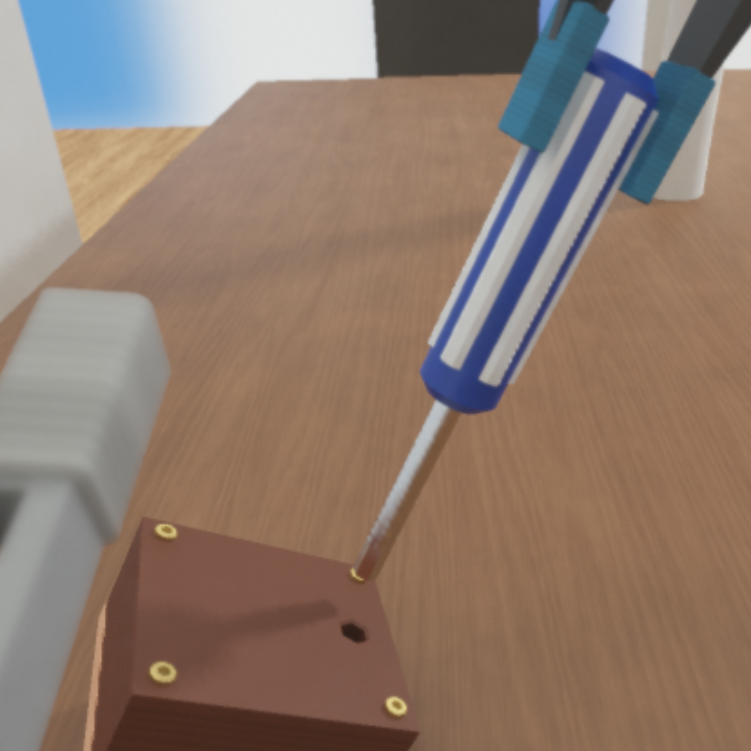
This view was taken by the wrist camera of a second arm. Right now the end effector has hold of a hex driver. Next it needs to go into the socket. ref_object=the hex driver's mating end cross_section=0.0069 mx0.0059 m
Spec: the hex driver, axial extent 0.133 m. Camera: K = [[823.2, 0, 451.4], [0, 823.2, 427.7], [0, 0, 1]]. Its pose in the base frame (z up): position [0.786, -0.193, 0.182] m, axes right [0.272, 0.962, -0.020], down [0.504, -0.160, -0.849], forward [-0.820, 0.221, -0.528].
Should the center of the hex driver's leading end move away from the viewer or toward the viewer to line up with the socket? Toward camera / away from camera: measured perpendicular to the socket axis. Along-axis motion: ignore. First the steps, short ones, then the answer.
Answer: Leading end at (364, 573), socket at (354, 631)
Gap along the axis ≈ 10.4 mm
Pushed straight in, it lands at (347, 603)
Its miss has a component of 19.9 px away from the viewer
Scale that way ≈ 2.32 px/mm
Offset = 19.9 / 2.32 = 8.6 mm
Answer: toward

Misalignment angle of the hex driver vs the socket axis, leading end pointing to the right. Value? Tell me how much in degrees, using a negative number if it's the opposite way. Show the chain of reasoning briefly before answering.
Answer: Leading end at (364, 573)
50 mm back along its center line: (446, 410)
If it were straight, that would be at (453, 413)
The difference has a component of 7.3 px to the left
At about 4.25 px/mm, that's 7.3 / 4.25 = 1.7 mm
Its back end leans asin(1.7 / 50) = 2° that way, so its leading end points to the right
Answer: +2

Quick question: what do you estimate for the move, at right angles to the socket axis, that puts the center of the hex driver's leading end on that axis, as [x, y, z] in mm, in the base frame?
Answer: [10.0, 0.2, -0.1]

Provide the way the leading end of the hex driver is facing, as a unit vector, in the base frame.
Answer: [0.01, -0.46, -0.89]

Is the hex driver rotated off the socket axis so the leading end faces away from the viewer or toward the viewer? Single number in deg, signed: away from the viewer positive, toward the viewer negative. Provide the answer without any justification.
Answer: +1
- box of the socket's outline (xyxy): [342, 621, 367, 641]
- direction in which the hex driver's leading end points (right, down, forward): [-0.43, 0.83, 0.36]
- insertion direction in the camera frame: [-0.46, 0.82, 0.35]
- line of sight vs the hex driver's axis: 57°
